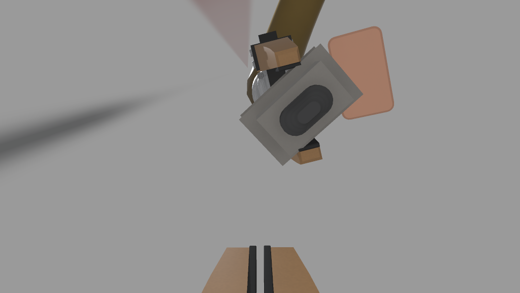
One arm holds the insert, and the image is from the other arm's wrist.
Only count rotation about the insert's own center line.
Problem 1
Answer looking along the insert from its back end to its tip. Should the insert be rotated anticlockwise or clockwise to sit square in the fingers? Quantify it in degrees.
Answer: Anticlockwise, 29 degrees
